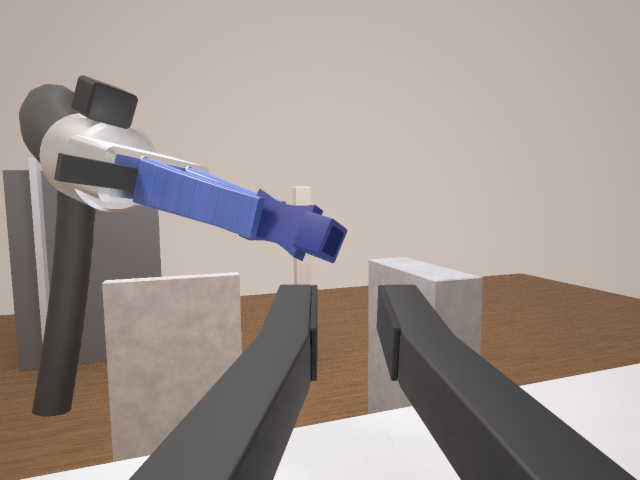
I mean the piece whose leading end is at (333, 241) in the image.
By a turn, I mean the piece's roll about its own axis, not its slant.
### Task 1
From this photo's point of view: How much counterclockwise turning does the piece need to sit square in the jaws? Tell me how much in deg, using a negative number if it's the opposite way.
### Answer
15
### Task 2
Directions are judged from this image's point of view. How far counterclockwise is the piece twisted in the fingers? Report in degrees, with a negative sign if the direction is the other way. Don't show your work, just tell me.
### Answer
-15
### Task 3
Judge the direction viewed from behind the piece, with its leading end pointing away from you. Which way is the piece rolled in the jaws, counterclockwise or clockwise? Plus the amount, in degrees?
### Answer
Counterclockwise, 15°
